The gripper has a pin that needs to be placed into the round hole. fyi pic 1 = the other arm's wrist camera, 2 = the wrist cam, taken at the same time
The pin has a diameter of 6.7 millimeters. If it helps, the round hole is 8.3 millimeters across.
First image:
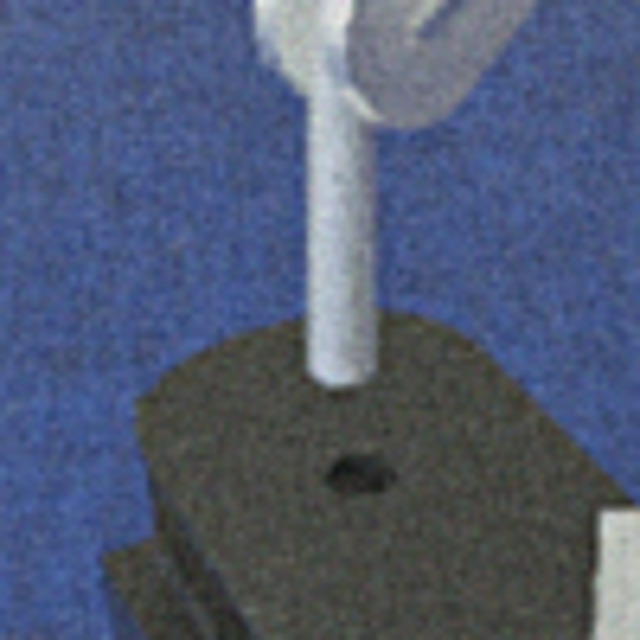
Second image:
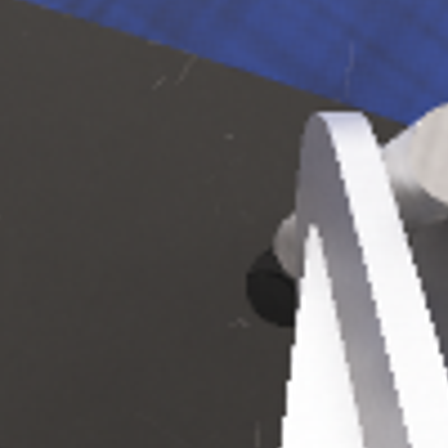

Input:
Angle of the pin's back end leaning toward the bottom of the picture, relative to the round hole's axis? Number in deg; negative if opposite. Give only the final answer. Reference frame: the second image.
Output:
4

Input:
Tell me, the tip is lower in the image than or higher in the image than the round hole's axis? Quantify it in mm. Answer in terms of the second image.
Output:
Higher, 1.5 mm

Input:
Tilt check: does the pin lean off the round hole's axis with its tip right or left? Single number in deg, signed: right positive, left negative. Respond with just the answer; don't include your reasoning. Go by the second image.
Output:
0
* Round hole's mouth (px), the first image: [361, 474]
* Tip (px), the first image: [342, 368]
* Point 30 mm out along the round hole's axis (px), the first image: [345, 242]
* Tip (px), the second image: [310, 245]
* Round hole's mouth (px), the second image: [286, 286]
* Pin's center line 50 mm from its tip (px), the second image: [429, 172]
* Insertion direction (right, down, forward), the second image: [-0.01, 0.17, 0.99]
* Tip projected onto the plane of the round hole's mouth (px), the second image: [286, 272]
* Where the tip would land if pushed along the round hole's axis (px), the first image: [351, 480]

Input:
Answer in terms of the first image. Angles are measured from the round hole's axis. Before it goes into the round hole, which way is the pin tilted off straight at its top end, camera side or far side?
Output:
Far side
